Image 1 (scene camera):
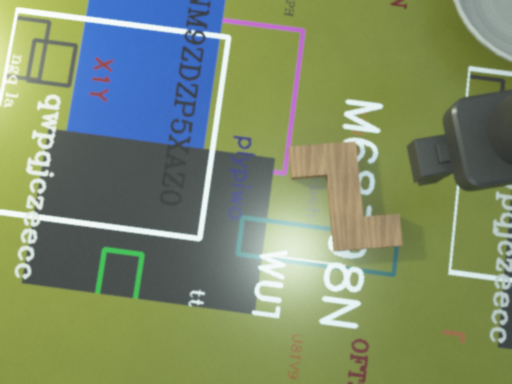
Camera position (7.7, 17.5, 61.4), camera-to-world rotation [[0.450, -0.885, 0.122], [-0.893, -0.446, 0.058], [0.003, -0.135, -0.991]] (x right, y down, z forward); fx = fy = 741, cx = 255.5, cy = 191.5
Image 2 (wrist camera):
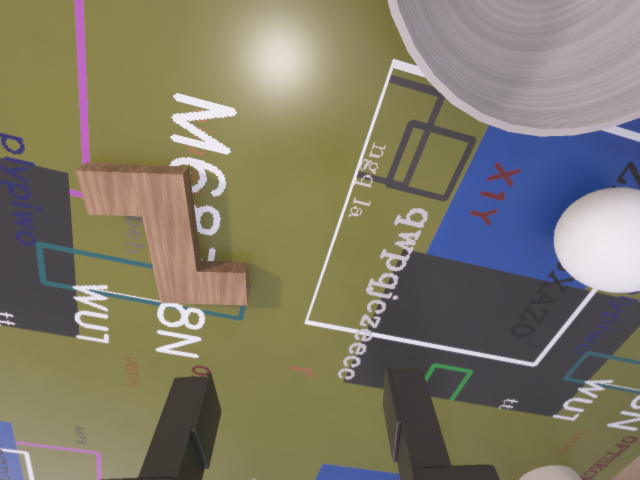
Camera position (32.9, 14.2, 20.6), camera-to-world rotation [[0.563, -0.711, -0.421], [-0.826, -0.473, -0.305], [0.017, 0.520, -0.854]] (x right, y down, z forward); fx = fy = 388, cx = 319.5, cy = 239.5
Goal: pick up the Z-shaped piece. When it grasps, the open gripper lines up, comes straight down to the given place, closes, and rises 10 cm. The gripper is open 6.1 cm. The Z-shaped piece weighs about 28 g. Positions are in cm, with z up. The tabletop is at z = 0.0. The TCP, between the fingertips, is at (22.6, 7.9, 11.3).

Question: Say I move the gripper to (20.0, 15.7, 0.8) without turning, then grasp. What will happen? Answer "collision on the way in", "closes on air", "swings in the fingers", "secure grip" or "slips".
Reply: collision on the way in
